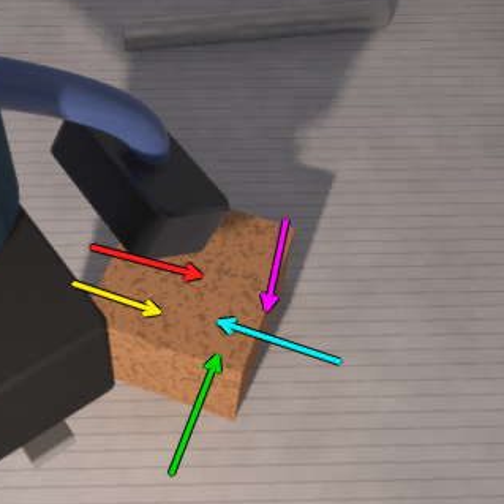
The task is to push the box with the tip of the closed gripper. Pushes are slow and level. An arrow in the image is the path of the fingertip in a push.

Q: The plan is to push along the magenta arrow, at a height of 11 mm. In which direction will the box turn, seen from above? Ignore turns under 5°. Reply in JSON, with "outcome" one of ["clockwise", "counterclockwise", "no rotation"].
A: {"outcome": "clockwise"}
